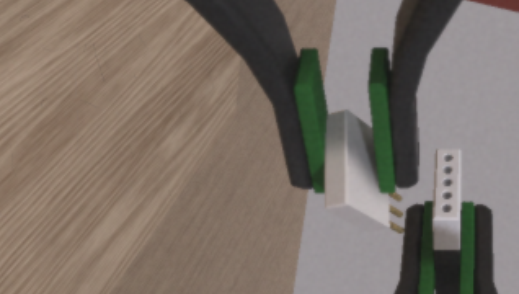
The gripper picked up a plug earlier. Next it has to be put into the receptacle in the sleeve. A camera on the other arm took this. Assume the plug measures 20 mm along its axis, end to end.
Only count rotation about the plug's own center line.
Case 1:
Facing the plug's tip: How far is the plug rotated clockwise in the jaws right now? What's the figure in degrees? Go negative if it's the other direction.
3.9
